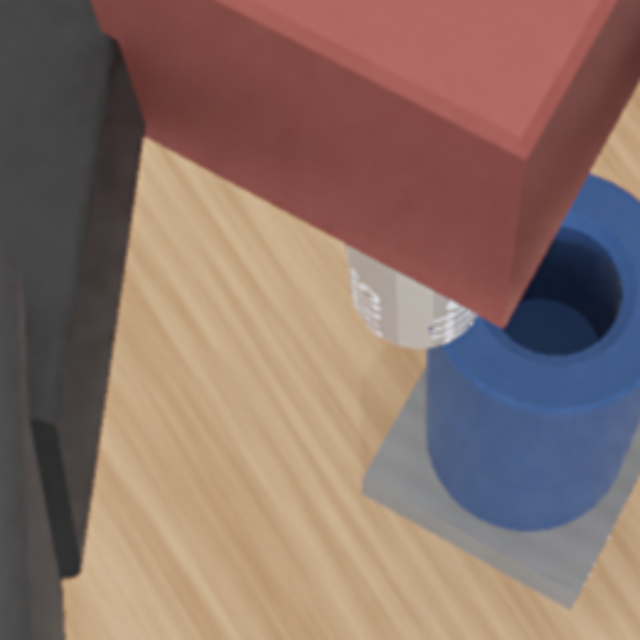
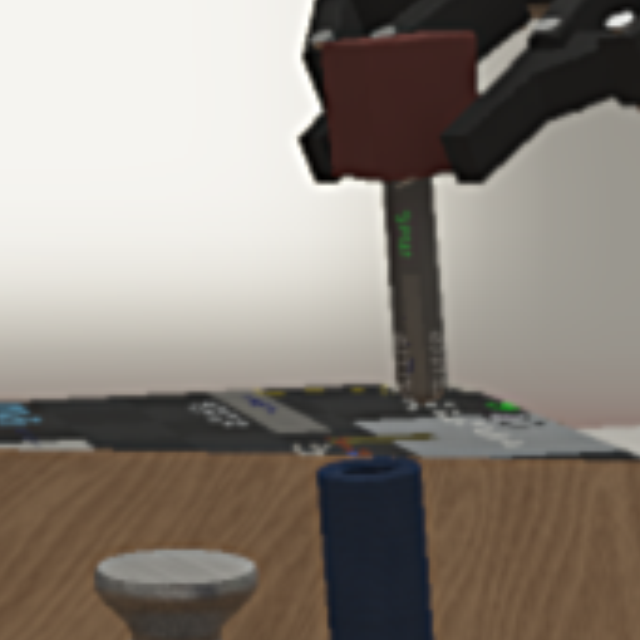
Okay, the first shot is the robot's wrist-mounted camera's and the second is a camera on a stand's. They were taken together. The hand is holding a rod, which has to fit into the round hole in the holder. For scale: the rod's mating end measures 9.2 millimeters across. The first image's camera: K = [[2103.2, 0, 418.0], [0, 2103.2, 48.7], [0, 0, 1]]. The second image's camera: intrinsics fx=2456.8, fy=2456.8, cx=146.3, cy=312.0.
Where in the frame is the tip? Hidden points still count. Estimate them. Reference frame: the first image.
(418, 297)
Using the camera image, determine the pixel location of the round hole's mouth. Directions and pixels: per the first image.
(555, 286)
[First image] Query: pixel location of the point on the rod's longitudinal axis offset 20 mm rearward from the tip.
(419, 200)
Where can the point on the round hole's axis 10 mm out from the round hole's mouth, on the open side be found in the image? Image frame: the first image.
(564, 244)
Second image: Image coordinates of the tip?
(423, 402)
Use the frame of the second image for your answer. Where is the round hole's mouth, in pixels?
(368, 467)
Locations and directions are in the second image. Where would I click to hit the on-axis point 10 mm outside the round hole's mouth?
(364, 412)
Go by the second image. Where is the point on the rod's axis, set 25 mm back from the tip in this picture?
(413, 264)
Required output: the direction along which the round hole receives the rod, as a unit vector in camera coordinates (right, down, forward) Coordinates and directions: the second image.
[0.09, 0.99, 0.14]
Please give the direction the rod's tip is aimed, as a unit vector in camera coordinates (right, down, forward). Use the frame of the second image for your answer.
[0.09, 0.99, 0.14]
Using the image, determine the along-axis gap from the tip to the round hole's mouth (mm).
11.6
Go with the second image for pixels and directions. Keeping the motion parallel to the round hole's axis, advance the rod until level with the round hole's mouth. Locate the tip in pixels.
(428, 466)
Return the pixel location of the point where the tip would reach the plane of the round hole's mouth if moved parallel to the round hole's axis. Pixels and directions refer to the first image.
(418, 343)
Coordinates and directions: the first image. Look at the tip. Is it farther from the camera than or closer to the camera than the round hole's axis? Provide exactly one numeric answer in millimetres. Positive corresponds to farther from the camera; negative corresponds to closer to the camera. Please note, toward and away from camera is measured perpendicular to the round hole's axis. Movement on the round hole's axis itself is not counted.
-5.5
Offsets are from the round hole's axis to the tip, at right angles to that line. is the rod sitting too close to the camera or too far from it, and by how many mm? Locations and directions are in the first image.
too close to the camera, 5.5 mm
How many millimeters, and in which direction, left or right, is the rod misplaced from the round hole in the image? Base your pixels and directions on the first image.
9.6 mm, left
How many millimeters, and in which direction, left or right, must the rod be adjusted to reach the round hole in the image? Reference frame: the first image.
9.6 mm, right
